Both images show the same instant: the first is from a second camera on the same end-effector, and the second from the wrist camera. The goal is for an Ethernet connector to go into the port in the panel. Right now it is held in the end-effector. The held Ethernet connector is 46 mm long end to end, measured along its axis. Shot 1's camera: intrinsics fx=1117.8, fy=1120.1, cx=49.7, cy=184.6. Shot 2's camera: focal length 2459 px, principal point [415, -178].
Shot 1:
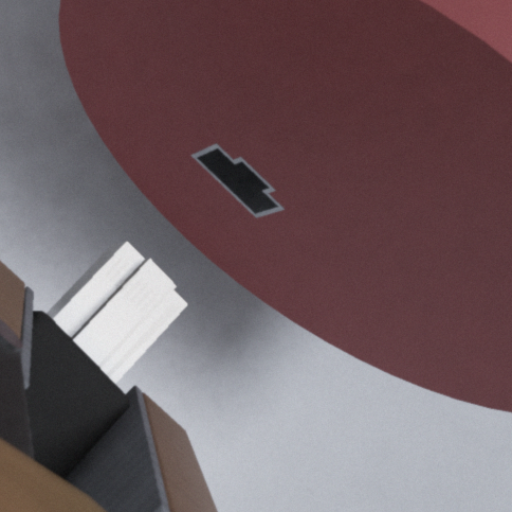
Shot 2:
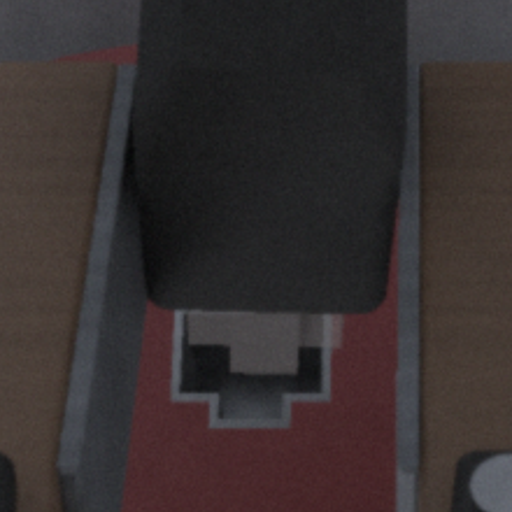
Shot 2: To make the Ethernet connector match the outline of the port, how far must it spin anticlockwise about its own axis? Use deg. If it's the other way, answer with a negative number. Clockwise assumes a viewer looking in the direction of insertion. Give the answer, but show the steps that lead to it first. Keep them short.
Across its leading end, its midline runs from [190, 305] to [341, 308]
Matched to the port, that would run from [190, 305] to [341, 308]
So it's rolled about 0°
Answer: 0
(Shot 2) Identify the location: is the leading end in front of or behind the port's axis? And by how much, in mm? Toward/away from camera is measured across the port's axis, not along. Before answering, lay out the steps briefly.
Shot 2: leading end at [266, 306], port at [252, 353]
Shot 1: leading end at [150, 272], port at [237, 181]
Let g be the gap along the axis, d the offset away from shot 2's camera, and s the offset to the right in shot 2
s ≈ 1.8 mm
In shot 2 it looks 3.2 mm out along the axis: 0.31 g + 0.95 d - 0.01 s = 3.2
In shot 1 it looks 16.6 mm out along the axis: 0.9 g + 0.43 d - 0.02 s = 16.6
Solving: g = 20.0 mm, d = -3.1 mm
Answer: in front, 3.1 mm
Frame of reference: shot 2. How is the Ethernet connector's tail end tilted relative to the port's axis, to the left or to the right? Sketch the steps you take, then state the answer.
Leading end at [266, 306]
30 mm back along its center line: [270, 126]
If it were straight, that would be at [242, 159]
The difference has a component of 34.0 px to the right
At about 15.03 px/mm, that's 34.0 / 15.03 = 2.3 mm
Its tail end leans asin(2.3 / 30) = 4° that way, so its leading end points to the left
Answer: right
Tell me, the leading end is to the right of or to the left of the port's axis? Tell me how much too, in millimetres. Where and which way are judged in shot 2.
right, 1.8 mm
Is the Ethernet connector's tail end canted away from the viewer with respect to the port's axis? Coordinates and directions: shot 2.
yes
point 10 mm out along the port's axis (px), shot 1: [196, 233]
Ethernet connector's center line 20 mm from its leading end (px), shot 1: [48, 382]
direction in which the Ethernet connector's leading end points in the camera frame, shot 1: [0.68, -0.69, 0.25]
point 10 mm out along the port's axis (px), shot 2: [244, 315]
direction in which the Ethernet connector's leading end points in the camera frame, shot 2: [-0.06, 0.57, 0.82]
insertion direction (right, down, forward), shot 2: [0.00, 0.50, 0.87]
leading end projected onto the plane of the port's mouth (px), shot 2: [278, 383]
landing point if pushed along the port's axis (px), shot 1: [233, 167]
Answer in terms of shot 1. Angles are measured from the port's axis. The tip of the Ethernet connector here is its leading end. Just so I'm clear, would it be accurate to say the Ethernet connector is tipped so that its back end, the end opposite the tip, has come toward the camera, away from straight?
No
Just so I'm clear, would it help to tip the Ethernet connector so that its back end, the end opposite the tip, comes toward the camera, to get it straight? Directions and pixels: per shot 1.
Yes
